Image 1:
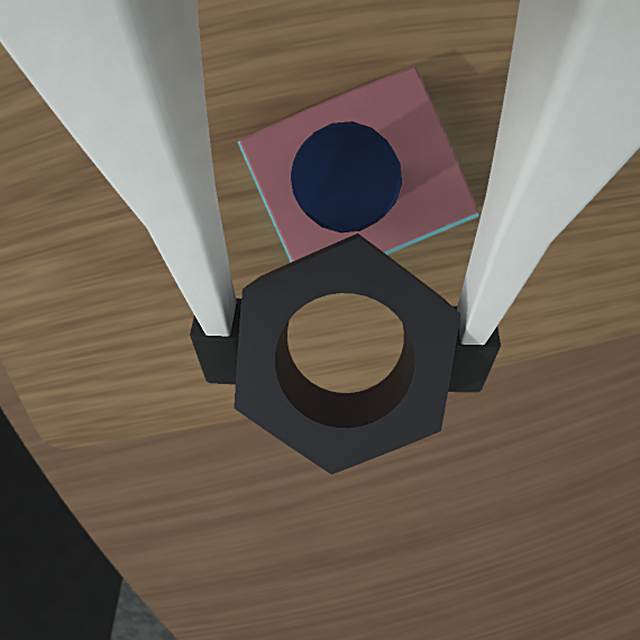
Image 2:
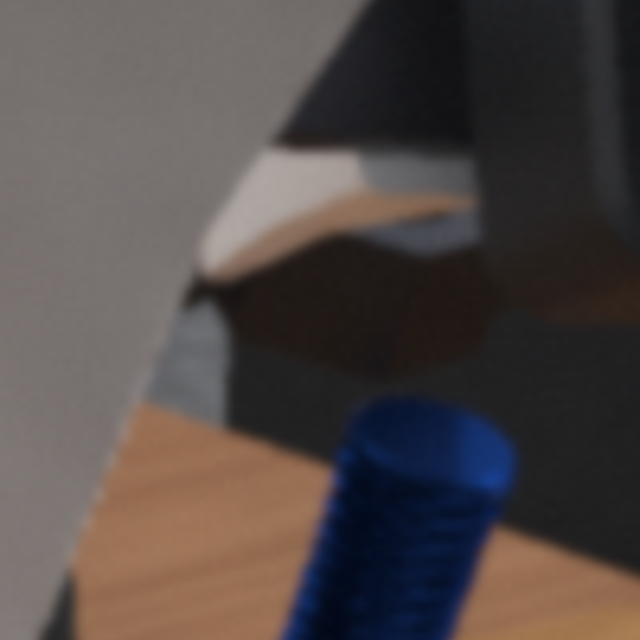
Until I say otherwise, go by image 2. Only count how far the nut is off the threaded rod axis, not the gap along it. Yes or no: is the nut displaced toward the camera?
No
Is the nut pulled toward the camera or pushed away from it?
pushed
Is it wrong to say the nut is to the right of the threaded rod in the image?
Yes
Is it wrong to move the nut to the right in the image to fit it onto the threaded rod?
No
